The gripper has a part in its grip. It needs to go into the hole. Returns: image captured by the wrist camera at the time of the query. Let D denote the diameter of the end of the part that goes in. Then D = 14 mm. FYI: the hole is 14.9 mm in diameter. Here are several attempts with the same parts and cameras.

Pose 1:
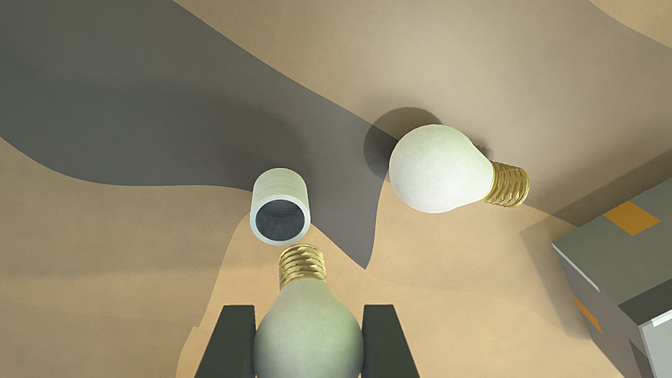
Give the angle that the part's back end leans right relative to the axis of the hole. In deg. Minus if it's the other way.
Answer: +0.8

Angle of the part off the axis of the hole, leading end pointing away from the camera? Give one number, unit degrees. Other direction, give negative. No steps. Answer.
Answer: -10.0
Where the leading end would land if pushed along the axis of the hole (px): [300, 250]

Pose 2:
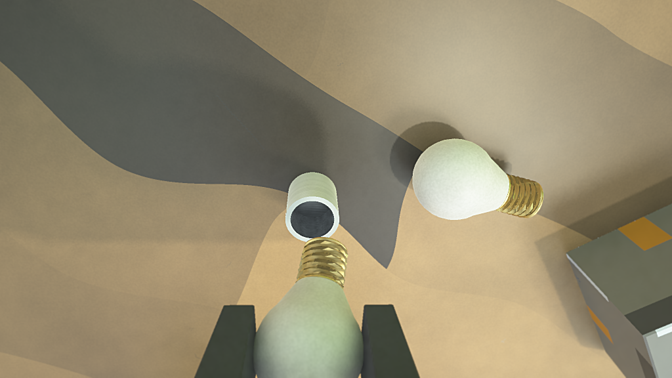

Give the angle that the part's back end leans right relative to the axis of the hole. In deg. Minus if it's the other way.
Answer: -9.7

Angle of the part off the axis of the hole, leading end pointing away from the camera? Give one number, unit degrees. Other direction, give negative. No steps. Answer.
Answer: -18.7
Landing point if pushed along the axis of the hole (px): [324, 221]

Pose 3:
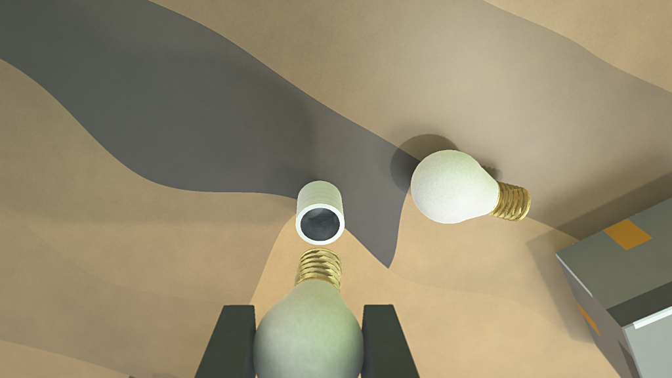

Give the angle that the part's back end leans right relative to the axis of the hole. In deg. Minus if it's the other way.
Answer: -6.3

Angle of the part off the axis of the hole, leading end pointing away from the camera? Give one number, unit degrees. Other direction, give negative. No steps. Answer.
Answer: -5.2
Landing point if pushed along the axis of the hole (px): [319, 219]

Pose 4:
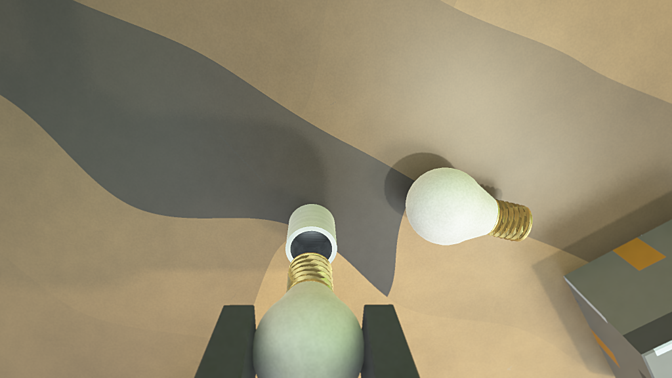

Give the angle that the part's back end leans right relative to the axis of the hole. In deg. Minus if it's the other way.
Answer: +0.4

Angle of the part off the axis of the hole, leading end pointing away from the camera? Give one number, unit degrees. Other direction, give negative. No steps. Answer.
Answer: -5.2
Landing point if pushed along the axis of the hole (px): [310, 244]

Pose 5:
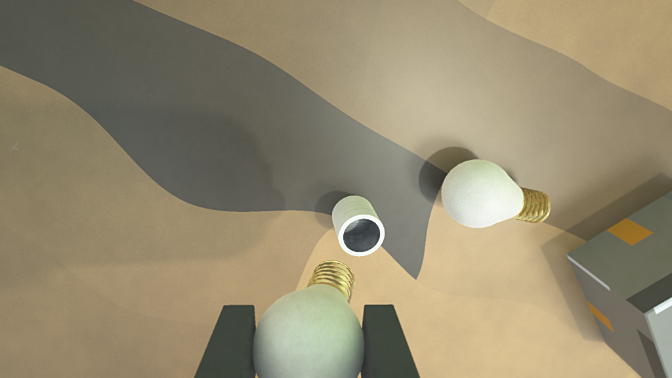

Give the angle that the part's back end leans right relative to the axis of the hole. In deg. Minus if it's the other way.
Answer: -18.7

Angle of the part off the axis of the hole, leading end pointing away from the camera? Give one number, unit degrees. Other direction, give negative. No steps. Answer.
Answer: +7.1
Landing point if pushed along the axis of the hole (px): [323, 236]

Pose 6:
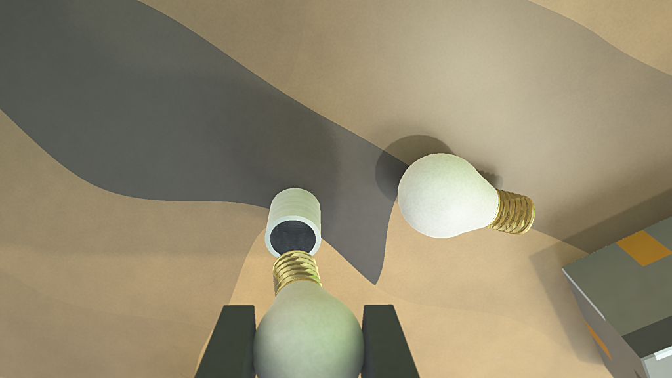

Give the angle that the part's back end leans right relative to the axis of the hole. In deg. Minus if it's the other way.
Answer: +9.7

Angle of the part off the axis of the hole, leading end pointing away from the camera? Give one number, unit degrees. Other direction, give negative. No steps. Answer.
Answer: -2.1
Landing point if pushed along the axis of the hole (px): [295, 251]

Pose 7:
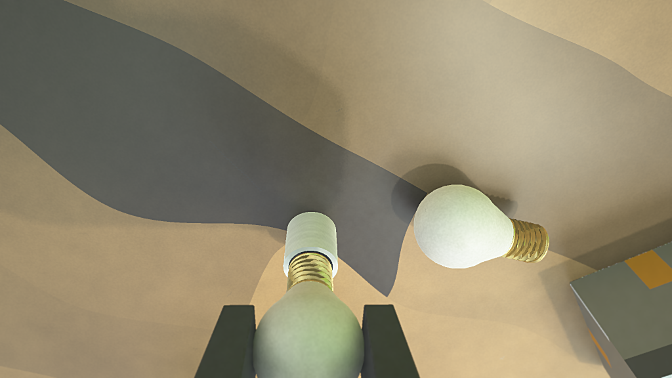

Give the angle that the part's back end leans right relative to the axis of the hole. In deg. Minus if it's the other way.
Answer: +0.4

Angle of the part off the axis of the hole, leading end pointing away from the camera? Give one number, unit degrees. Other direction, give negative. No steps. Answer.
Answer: +5.8
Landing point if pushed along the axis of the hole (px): [310, 257]

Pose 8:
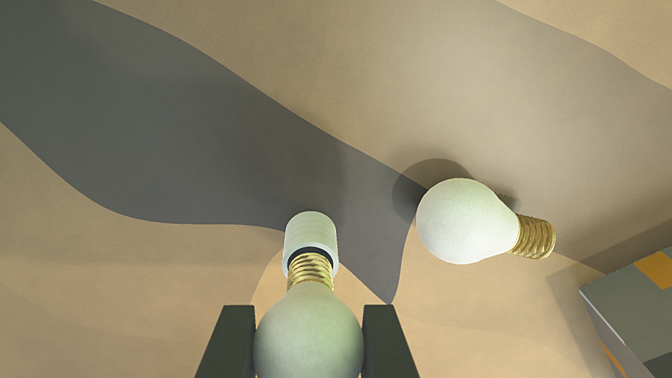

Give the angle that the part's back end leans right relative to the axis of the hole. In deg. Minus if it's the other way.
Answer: 0.0

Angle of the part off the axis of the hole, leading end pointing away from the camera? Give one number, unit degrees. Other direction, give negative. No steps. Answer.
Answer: 0.0
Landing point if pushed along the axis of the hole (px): [310, 265]
